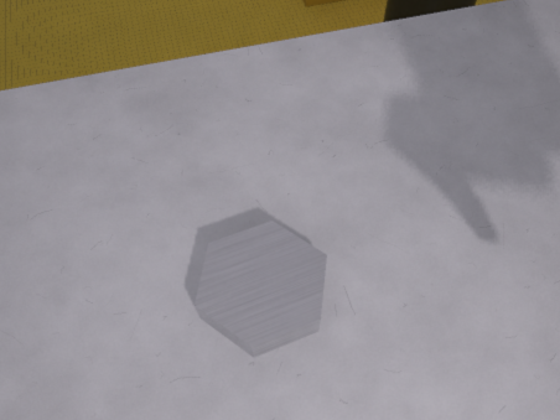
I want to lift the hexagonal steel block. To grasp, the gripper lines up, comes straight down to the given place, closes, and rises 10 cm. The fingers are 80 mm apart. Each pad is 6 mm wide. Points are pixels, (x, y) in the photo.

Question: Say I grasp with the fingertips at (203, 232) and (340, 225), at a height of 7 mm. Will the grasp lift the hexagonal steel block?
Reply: No.
